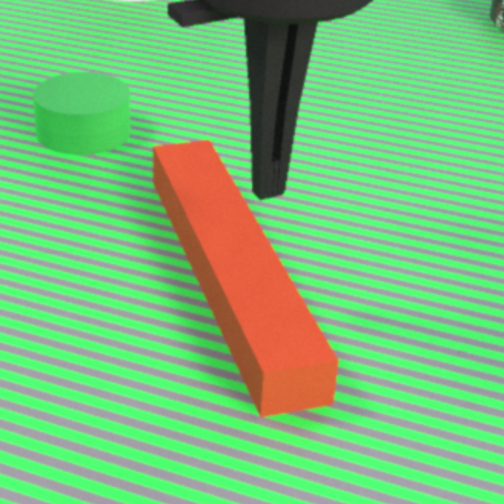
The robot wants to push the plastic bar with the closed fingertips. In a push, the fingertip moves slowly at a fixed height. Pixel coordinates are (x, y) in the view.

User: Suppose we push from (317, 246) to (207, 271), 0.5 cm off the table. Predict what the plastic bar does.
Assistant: It slides, and turns counterclockwise by about 15° (seen from above).
